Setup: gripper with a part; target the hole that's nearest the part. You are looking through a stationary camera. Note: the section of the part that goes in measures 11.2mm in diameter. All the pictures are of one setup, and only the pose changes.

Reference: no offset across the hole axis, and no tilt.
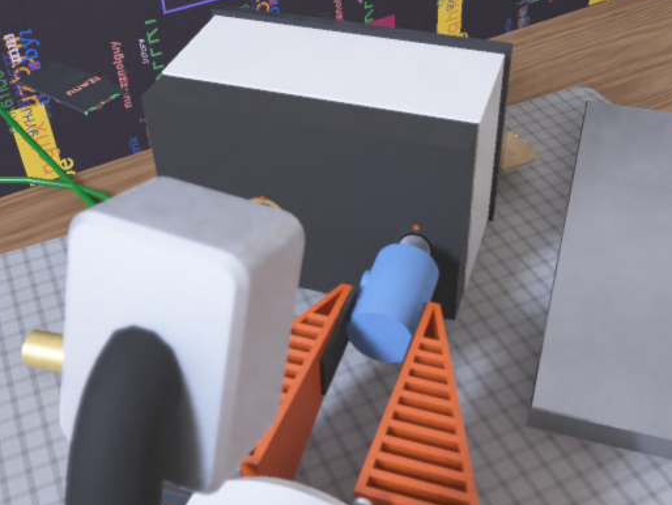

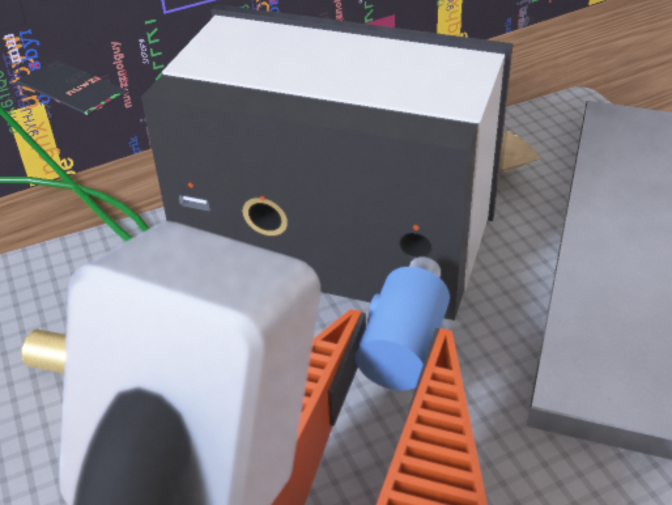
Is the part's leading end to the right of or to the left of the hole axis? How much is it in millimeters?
Right, 6.1 mm
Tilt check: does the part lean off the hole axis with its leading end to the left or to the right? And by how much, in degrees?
0 degrees
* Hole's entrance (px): (415, 246)
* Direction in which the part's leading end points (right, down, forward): [0.30, -0.61, 0.73]

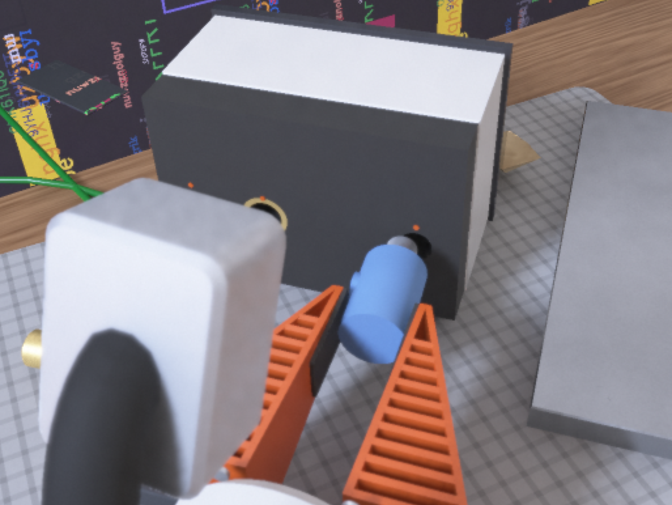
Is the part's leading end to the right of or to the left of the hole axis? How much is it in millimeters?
Left, 4.2 mm
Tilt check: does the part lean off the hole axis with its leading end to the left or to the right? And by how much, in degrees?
Left, 2 degrees
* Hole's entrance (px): (415, 246)
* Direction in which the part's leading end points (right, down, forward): [0.25, -0.61, 0.75]

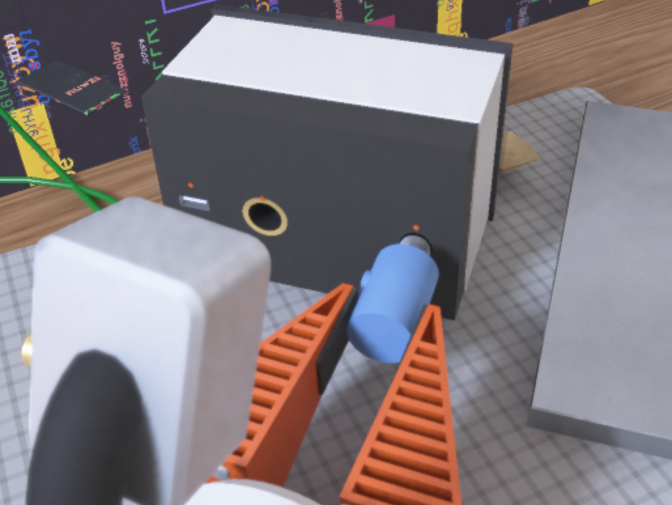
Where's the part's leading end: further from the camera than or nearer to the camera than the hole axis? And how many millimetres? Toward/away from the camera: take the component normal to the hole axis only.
Further, 0.2 mm
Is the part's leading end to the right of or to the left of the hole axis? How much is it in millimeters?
Right, 0.1 mm
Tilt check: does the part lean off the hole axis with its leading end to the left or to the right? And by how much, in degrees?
0 degrees
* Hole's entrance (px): (415, 246)
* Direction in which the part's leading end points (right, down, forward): [0.30, -0.61, 0.73]

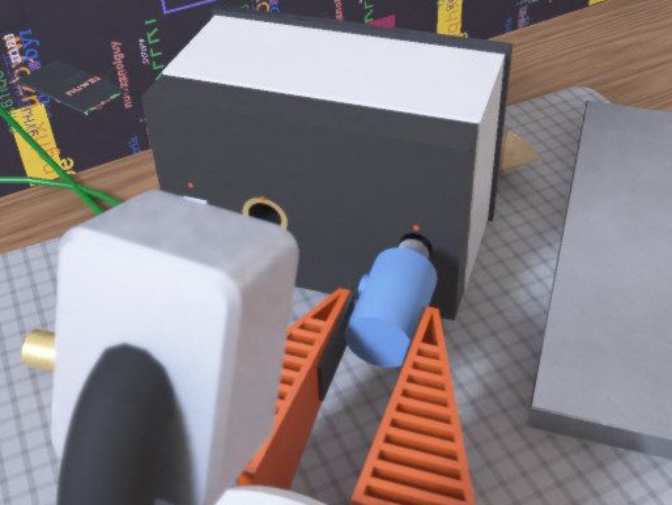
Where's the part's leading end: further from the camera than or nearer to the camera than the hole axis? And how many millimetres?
Further, 0.2 mm
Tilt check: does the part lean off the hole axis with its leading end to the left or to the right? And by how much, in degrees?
0 degrees
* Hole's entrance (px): (415, 246)
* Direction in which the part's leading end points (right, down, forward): [0.30, -0.60, 0.74]

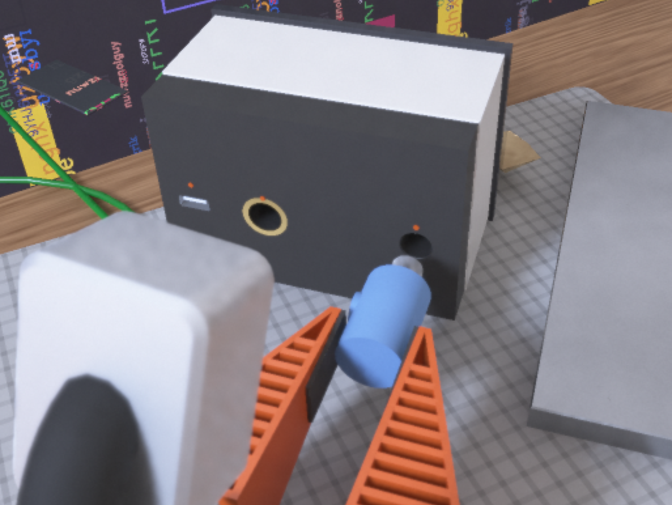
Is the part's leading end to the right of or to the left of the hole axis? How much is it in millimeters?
Right, 0.1 mm
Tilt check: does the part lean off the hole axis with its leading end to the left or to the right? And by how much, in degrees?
Right, 1 degree
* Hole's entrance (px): (415, 246)
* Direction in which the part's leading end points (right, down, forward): [0.31, -0.60, 0.73]

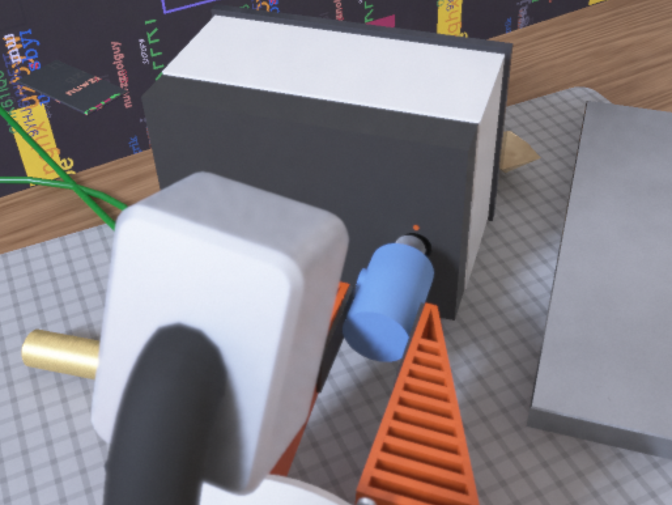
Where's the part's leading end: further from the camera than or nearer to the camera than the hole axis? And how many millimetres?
Further, 0.9 mm
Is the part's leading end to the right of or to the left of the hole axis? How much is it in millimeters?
Left, 1.6 mm
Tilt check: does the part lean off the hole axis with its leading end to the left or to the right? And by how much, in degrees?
0 degrees
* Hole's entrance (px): (415, 246)
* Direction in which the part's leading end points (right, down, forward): [0.29, -0.60, 0.74]

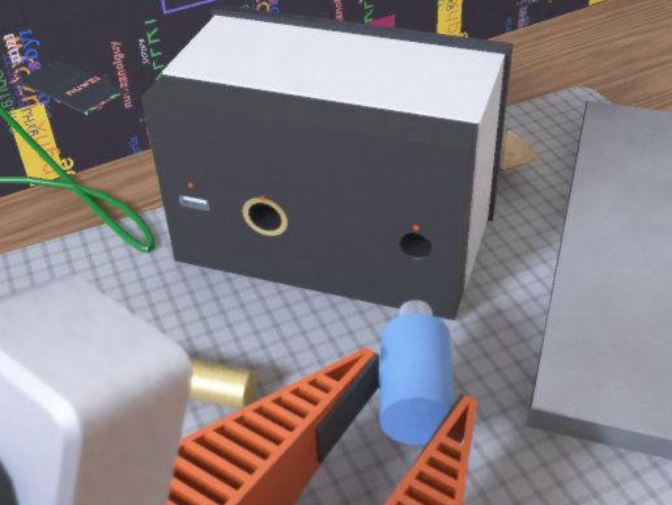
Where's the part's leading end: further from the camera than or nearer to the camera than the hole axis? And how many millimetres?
Further, 3.6 mm
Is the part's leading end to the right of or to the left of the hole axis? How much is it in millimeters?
Right, 7.9 mm
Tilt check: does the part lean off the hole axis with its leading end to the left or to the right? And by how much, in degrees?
Left, 15 degrees
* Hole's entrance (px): (415, 246)
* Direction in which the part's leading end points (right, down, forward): [0.04, -0.63, 0.78]
